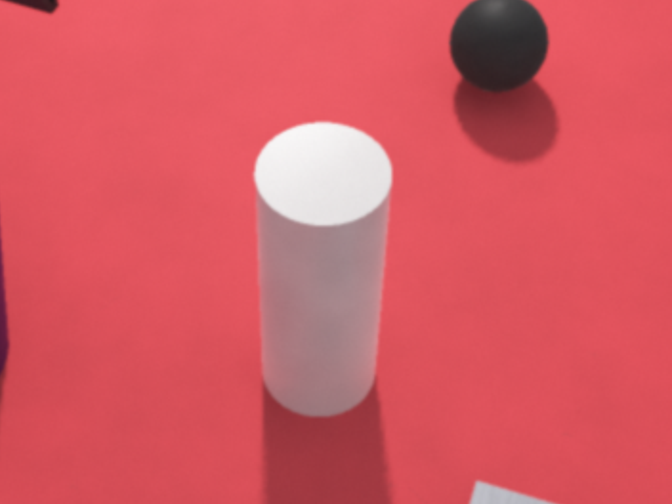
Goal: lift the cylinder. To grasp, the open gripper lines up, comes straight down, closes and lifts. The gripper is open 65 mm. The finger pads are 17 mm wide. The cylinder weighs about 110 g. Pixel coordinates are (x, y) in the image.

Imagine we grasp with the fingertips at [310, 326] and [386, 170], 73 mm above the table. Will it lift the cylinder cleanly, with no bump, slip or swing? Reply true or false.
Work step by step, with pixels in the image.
Way in: clear.
The fingers overlap it by 29 mm from their tips.
Width at the pads: 38 mm
Once gripped, the pads press on it head-on.
Weight: about 110 g
Center of mass: [320, 279], 10 mm horizontally from the middle of where it's gripped
The pads can hold that.
Answer: true
